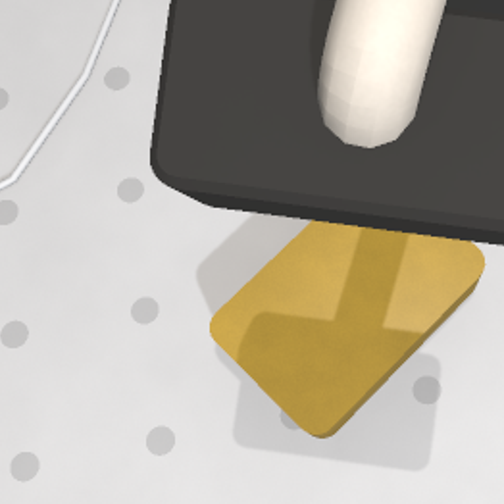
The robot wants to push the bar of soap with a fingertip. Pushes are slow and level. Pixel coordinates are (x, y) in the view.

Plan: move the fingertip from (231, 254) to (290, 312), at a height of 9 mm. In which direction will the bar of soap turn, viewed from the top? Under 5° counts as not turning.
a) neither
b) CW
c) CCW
c
